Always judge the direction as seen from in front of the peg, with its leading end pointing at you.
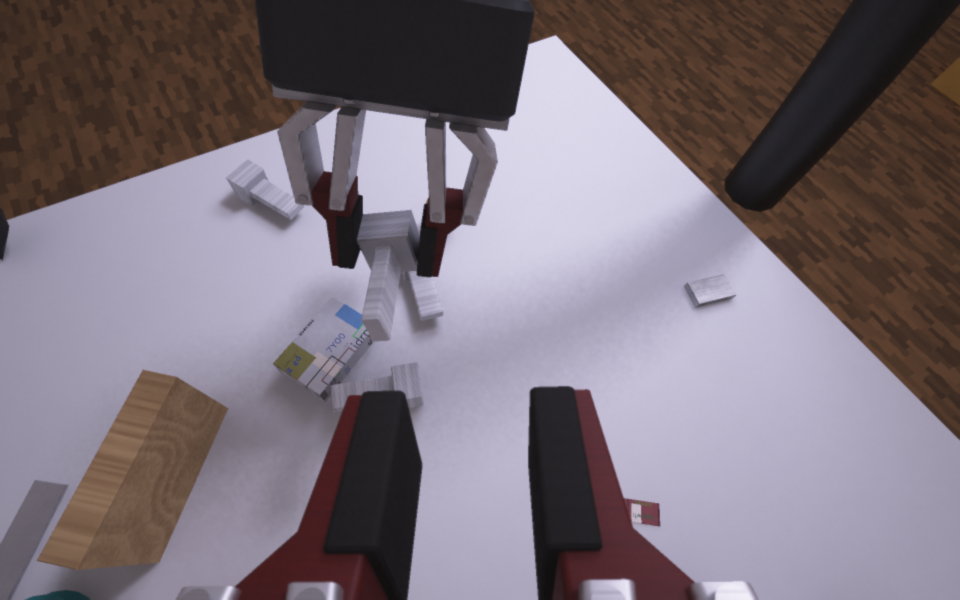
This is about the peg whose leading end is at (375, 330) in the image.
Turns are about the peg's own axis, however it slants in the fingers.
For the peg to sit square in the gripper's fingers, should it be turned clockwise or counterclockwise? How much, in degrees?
clockwise, 16°
